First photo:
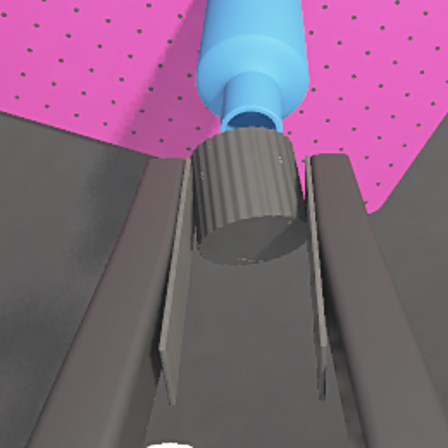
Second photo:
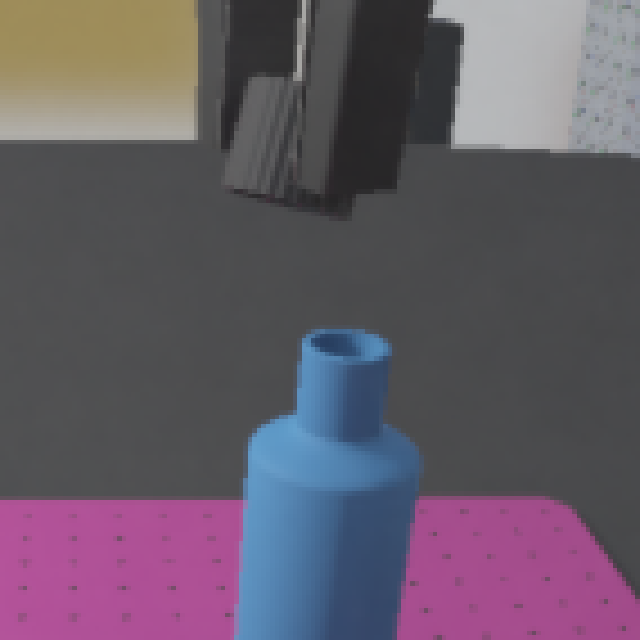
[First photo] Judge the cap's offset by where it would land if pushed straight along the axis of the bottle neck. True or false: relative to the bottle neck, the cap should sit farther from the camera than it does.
True

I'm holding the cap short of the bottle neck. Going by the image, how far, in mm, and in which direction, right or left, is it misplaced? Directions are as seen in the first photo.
2 mm, left

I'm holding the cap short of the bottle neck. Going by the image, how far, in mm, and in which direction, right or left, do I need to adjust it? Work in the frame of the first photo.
2 mm, right

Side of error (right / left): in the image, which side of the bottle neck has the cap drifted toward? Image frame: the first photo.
Left

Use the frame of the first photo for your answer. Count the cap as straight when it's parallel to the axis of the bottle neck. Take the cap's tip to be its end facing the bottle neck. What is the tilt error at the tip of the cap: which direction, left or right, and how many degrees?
Left, 10°

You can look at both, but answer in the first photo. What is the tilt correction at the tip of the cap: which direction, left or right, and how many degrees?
Right, 10°

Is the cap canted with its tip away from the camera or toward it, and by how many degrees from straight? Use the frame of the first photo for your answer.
Tip toward the camera, 18°

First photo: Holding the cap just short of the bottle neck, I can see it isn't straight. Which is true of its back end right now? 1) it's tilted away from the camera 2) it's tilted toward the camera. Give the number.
1
